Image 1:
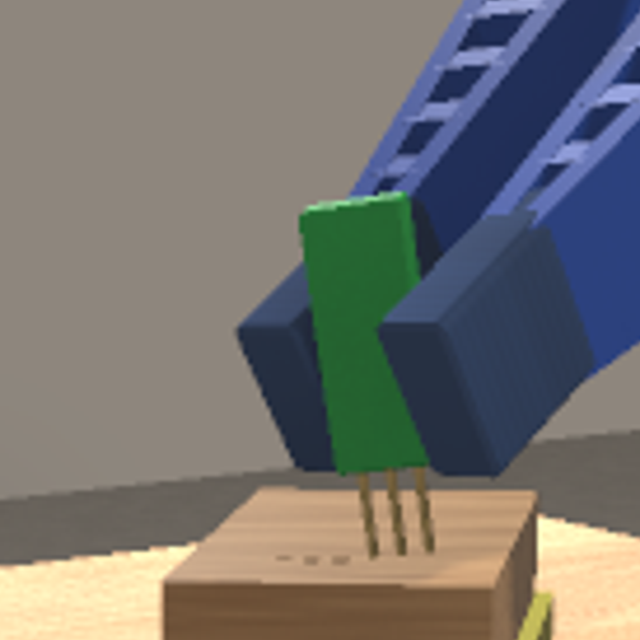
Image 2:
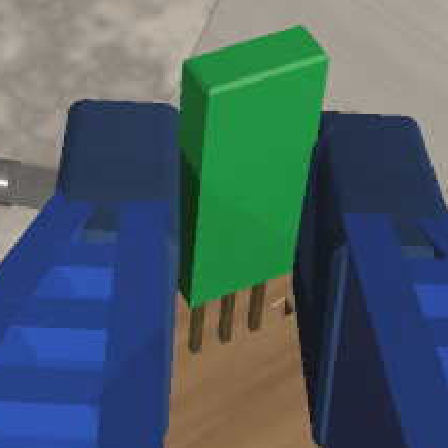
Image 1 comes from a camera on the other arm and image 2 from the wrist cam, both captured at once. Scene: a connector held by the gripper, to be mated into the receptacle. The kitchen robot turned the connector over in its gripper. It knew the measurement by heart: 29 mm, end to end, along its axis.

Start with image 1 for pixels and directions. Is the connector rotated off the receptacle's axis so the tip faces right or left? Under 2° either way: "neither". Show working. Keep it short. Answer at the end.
Tip at [402, 555]
20 mm back along its center line: [368, 317]
If it were straight, that would be at [405, 311]
The difference has a component of 37.2 px left
At about 11.87 px/mm, that's 37.2 / 11.87 = 3.1 mm
Its upper end leans asin(3.1 / 20) = 9° that way, so its tip points right
Answer: right
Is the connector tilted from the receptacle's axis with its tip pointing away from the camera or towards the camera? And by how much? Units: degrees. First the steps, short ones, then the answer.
If it were straight, the connector would be seen about 80° from end-on
It's seen about 76° from end-on
Its upper end leans 80 - 76 = 4° towards the camera, so its tip points away from the camera
Answer: away, 4°
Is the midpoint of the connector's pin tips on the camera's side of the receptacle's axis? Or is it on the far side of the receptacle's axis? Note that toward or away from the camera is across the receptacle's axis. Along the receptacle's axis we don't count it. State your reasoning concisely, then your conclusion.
Image 1: tip at [402, 555], receptacle at [311, 560]
Image 2: tip at [223, 338], receptacle at [309, 291]
Let g be the gap along the axis, d the offset away from image 1's camera, and s the offset to the right in image 1
s ≈ 8.0 mm
In image 1 it looks 0.3 mm out along the axis: 0.98 g + 0.17 d = 0.3
In image 2 it looks -6.1 mm across the axis (right is positive): 0.76 d - 0.65 s = -6.1
Solving: g = 0.5 mm, d = -1.2 mm
Answer: camera's side
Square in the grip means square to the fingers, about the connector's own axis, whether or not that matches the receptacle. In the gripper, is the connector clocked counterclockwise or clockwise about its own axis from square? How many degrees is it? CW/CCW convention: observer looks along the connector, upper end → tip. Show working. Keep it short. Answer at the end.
Across its tip, its midline runs from [370, 558] to [434, 551]
Square in the fingers, that would run from [377, 553] to [427, 556]
So it's rolled about 28° counterclockwise
Answer: counterclockwise, 28°
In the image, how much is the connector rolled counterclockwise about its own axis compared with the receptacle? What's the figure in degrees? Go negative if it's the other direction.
-7
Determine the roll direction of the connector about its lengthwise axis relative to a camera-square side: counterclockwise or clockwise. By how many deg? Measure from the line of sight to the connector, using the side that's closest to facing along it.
Can't tell exactly from this view: somewhere between 21° clockwise and 12° counterclockwise. A closer look or another angle would help.
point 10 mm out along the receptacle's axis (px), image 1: [311, 441]
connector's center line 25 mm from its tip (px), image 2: [251, 102]
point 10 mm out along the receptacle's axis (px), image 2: [316, 223]
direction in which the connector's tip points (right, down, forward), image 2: [-0.04, 0.69, 0.72]
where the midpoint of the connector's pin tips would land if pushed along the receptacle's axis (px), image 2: [223, 342]
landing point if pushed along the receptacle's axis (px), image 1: [402, 561]
